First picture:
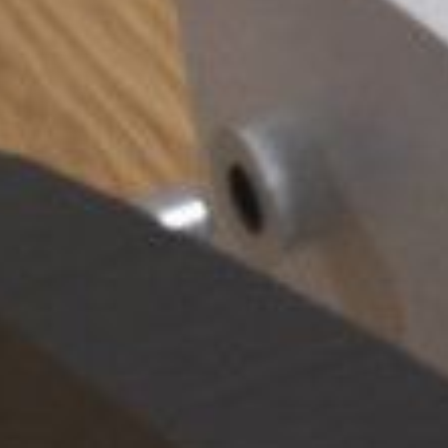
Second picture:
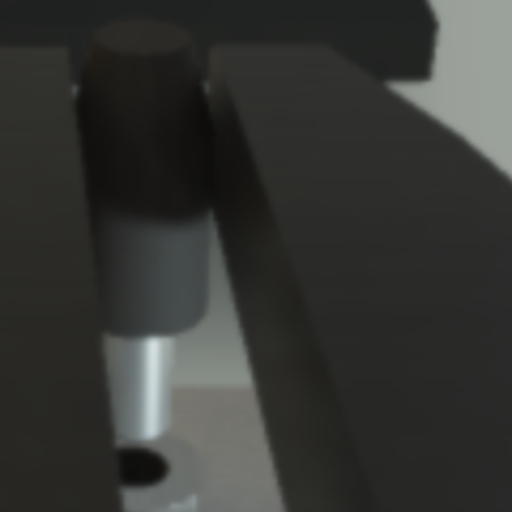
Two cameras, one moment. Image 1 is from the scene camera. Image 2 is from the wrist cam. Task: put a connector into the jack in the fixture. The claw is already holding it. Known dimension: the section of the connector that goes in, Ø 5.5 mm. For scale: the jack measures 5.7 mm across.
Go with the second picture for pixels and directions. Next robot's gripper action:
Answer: It's lined up and straight, so slide it straight in.
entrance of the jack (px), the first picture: (246, 199)
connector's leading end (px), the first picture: (202, 214)
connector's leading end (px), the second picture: (133, 428)
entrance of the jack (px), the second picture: (133, 467)
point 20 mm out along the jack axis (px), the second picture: (138, 238)
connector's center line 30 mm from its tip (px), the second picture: (141, 68)
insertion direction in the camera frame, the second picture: [0.03, 0.93, 0.36]
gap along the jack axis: 3.6 mm
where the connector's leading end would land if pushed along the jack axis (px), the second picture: (133, 467)
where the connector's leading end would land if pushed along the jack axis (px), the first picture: (246, 199)

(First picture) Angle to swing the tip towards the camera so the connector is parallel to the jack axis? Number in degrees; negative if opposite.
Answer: 0

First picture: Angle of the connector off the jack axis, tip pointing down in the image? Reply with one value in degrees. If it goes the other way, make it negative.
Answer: 0
